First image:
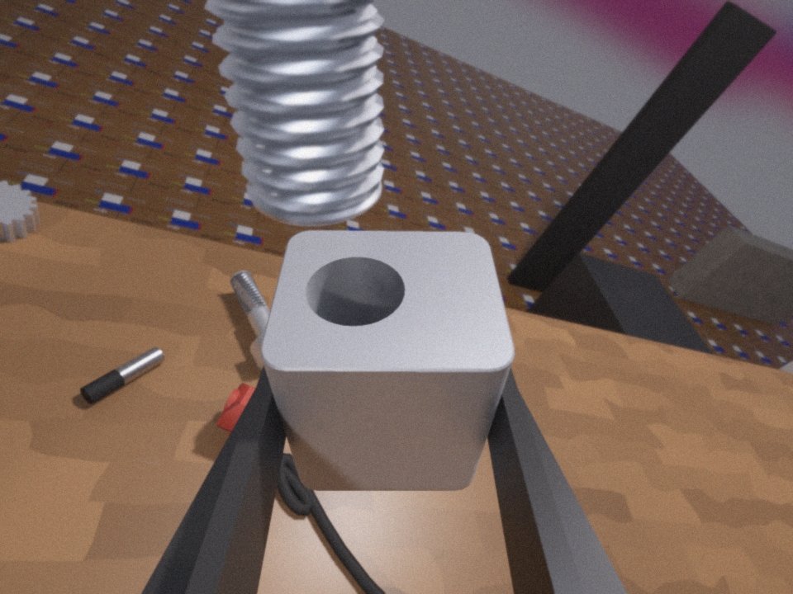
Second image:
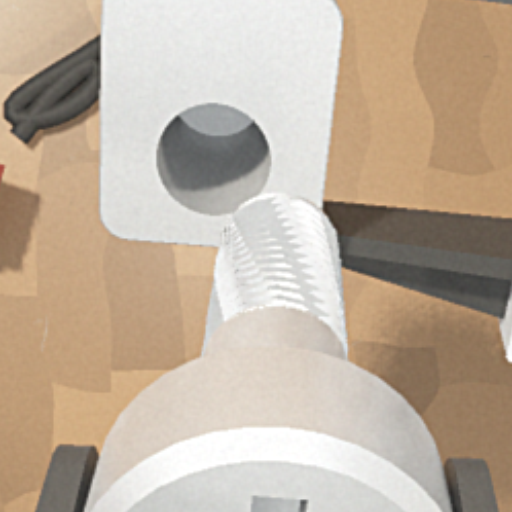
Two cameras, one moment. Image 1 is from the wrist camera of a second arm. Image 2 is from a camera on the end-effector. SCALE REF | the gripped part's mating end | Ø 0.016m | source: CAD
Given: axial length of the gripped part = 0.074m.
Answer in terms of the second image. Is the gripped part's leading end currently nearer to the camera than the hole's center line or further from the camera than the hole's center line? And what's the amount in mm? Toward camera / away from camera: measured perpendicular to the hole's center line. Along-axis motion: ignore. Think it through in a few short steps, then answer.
The second image: tip at (278, 247), hole at (213, 160)
The first image: tip at (317, 192), hole at (355, 288)
Let g be the gap along the axis, d the offset away from the second image's camera, and s the offset to the right in the second image
s ≈ 8.9 mm
In the second image it looks 10.5 mm out along the axis: 0.3 g + 0.95 d - 0.08 s = 10.5
In the first image it looks 11.8 mm out along the axis: 0.72 g - 0.7 s = 11.8
Solving: g = 25.0 mm, d = 3.9 mm
Answer: Further, 3.9 mm
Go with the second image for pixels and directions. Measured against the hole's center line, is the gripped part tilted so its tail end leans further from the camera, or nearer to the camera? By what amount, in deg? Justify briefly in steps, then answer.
Tip at (278, 247)
50 mm back along its center line: (272, 443)
If it were straight, that would be at (296, 445)
The difference has a component of 1.6 px nearer to the camera
At about 9.02 px/mm, that's 1.6 / 9.02 = 0.2 mm
Its tail end leans asin(0.2 / 50) = 0° that way
Answer: 0°
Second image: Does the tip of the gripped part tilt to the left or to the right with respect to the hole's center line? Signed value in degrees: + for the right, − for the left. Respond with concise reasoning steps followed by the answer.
Tip at (278, 247)
50 mm back along its center line: (272, 443)
If it were straight, that would be at (296, 445)
The difference has a component of 23.5 px to the left
At about 10.59 px/mm, that's 23.5 / 10.59 = 2.2 mm
Its tail end leans asin(2.2 / 50) = 3° that way, so its tip points to the right
Answer: 3
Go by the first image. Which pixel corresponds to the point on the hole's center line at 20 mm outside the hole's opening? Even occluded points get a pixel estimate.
(349, 187)
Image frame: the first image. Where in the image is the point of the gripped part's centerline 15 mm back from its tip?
(301, 54)
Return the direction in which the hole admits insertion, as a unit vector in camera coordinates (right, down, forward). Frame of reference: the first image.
[-0.02, 0.70, 0.71]
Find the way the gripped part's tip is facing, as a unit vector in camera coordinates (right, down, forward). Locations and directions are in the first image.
[-0.02, 0.74, 0.68]
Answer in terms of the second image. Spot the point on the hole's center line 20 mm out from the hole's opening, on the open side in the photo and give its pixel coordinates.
(211, 206)
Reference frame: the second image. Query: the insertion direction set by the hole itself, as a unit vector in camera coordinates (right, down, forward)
[-0.06, -0.51, 0.86]
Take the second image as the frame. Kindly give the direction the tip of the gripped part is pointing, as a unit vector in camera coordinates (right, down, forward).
[-0.02, -0.51, 0.86]
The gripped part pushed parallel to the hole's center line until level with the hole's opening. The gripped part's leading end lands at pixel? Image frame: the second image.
(273, 185)
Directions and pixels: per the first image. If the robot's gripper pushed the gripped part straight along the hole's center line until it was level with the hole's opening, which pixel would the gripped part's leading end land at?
(333, 329)
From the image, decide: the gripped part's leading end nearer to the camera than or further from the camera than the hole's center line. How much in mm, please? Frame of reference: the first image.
Nearer, 8.7 mm
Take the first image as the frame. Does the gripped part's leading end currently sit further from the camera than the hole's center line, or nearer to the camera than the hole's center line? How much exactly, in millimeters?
Nearer, 8.7 mm
